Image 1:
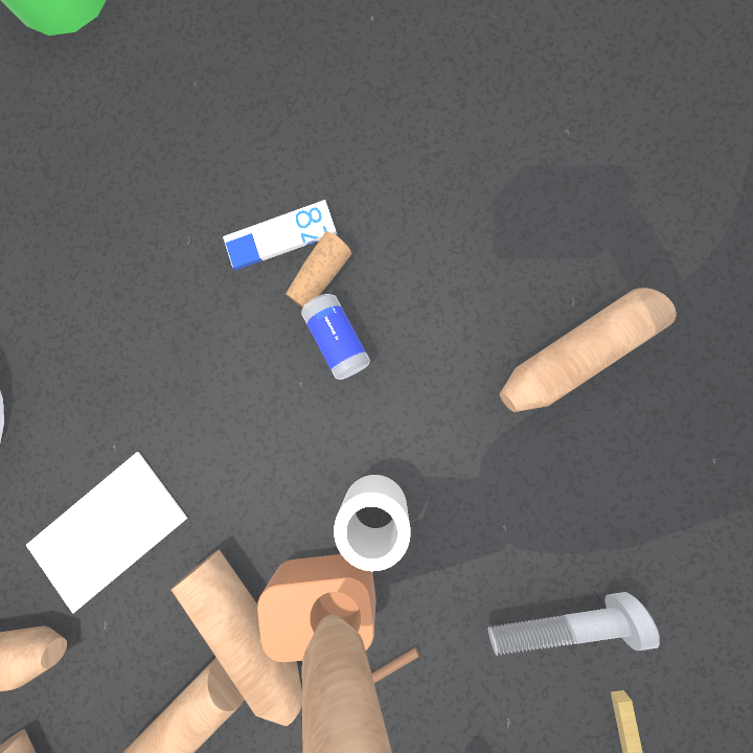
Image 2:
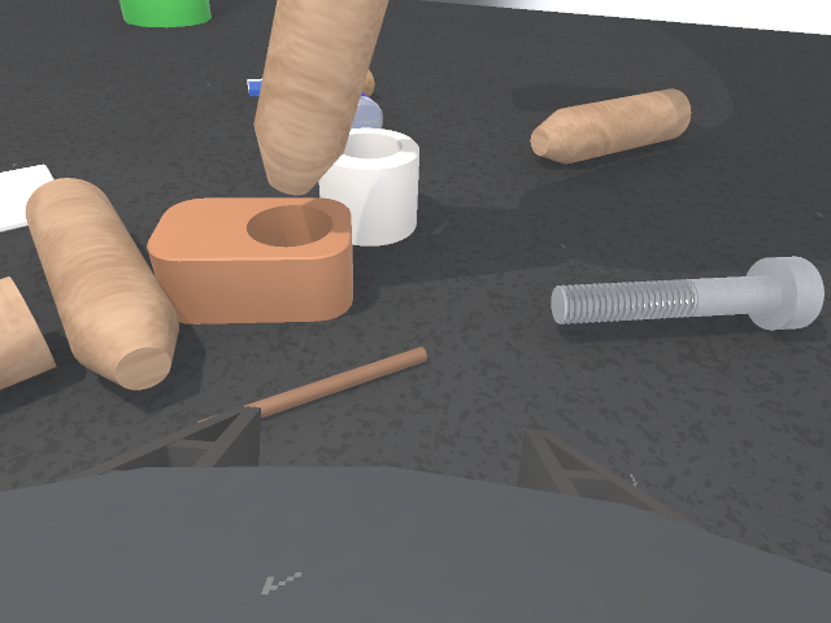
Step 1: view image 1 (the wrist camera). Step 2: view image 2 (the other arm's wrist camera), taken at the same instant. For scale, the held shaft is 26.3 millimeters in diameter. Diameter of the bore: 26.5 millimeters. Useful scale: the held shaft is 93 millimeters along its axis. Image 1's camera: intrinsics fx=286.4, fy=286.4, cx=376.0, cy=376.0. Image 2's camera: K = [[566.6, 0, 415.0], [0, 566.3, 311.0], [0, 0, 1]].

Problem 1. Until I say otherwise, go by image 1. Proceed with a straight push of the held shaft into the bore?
No. Swing the held shaft's back end 17 degrees to the left and 5 degrees further from the camera, pivoting on its tip. Shift the held shaft 1.2 mm to the right and 4.1 mm further from the camera. Then guide it straight in.
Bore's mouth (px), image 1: (335, 618)
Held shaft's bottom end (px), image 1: (330, 628)
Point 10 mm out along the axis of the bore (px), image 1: (331, 634)
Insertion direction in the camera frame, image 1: [0.05, 0.05, 1.00]
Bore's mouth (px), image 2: (290, 224)
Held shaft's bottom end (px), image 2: (288, 183)
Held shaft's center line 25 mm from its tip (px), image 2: (307, 105)
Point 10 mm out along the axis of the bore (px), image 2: (287, 195)
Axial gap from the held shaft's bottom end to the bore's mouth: 11.8 mm
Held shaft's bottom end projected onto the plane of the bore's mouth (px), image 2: (292, 218)
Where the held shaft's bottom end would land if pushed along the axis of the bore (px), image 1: (335, 609)
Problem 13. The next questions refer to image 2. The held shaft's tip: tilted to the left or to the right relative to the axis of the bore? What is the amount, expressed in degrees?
17 degrees left
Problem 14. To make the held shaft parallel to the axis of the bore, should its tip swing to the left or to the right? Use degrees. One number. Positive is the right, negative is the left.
17
